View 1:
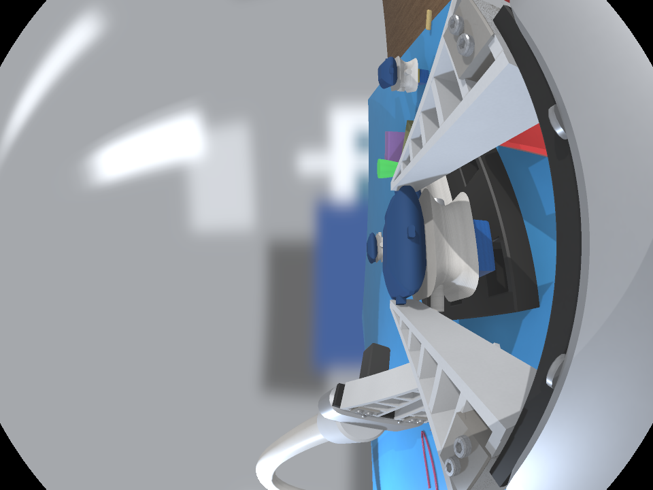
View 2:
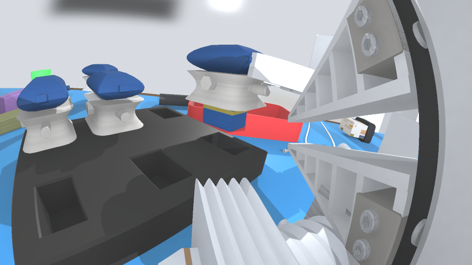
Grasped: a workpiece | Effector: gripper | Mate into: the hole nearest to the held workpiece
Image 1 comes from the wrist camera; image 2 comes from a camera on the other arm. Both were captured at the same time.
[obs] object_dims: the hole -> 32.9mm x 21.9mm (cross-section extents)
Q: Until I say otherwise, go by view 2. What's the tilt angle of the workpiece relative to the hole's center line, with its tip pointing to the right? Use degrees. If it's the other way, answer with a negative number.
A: 5
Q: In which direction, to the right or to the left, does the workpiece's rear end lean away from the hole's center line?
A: left
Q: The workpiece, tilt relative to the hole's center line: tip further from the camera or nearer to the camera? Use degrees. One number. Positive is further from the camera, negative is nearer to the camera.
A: 0
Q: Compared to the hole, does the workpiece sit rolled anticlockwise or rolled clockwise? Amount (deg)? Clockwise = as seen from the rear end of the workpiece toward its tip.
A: 0 deg
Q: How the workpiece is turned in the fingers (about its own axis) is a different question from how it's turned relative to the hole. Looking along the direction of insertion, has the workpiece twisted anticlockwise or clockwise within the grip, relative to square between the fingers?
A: anticlockwise
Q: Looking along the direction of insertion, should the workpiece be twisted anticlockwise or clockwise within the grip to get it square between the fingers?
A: clockwise
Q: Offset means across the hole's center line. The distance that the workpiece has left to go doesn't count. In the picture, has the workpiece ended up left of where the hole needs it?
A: Yes
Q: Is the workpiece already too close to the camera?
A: No
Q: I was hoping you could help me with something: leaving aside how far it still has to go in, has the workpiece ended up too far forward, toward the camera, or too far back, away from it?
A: back
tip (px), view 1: (485, 250)
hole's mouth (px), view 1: (493, 268)
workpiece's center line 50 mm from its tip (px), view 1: (408, 246)
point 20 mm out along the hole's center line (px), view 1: (468, 269)
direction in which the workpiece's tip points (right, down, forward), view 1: [0.99, 0.05, -0.13]
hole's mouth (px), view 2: (225, 142)
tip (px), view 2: (223, 125)
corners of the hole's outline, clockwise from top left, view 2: (201, 137), (219, 132), (250, 146), (234, 154)
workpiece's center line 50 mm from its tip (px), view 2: (228, 63)
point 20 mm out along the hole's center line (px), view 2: (230, 117)
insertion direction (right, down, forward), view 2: [-0.18, 0.92, 0.34]
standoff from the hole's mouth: 9.9 mm
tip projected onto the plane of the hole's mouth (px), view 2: (221, 136)
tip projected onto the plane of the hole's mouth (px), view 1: (497, 250)
